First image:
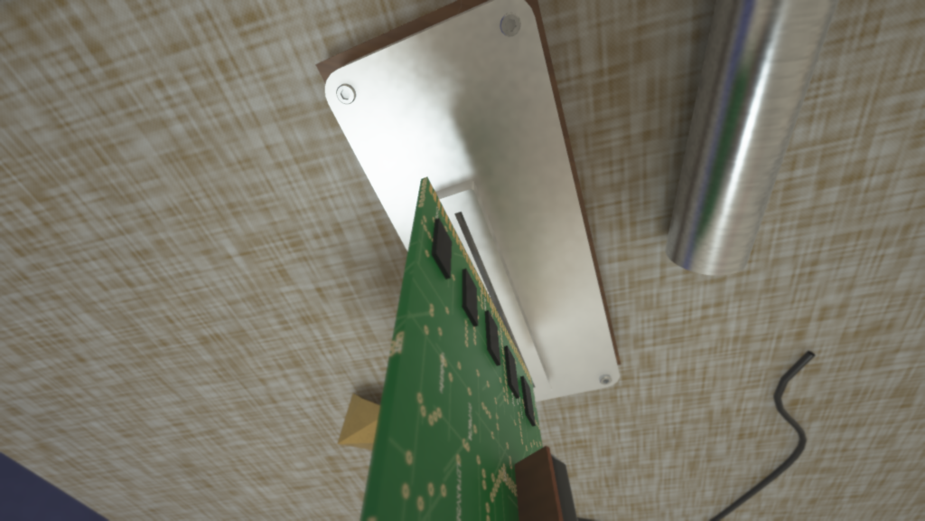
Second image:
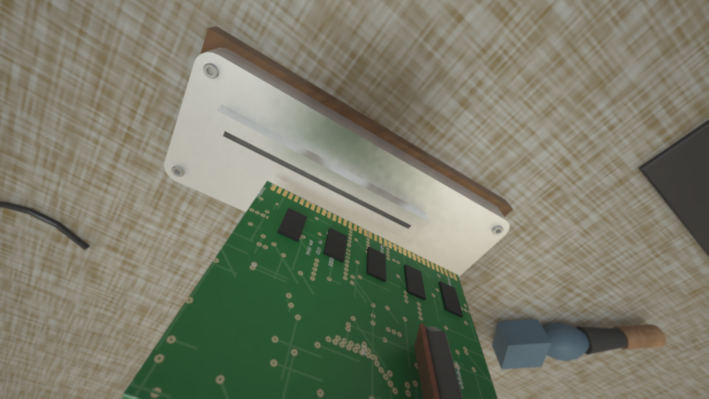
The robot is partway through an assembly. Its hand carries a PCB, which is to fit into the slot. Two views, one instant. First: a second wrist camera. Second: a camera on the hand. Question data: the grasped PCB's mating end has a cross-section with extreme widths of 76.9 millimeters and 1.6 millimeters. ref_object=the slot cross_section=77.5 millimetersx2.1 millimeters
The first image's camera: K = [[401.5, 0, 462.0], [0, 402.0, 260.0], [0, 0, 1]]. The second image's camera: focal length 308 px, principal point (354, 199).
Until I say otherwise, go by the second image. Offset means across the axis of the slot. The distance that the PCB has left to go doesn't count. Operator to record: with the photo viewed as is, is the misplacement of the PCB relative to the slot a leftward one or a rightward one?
Rightward
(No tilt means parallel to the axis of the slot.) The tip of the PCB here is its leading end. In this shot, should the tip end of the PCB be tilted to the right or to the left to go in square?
It should be tilted to the left.
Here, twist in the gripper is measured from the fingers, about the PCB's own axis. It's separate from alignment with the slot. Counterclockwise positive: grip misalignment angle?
-27°
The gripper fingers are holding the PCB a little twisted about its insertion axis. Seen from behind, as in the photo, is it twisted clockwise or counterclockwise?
Clockwise
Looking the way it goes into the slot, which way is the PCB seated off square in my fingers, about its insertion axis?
Clockwise
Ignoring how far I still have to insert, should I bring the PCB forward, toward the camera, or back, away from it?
I should bring it forward.
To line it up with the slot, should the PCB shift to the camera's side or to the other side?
the camera's side
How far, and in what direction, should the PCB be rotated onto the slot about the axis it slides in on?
2 degrees clockwise
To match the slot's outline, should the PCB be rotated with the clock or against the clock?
with
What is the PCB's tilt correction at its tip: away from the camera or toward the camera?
The tip needs 2° toward the camera.
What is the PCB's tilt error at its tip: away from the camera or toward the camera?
The tip is off by 2° away from the camera.
